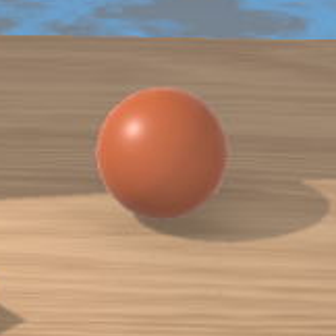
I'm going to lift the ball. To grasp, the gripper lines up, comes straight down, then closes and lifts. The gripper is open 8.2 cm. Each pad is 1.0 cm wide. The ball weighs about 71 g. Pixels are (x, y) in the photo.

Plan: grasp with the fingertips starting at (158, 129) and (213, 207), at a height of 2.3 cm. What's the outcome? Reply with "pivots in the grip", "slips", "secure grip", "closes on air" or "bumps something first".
secure grip
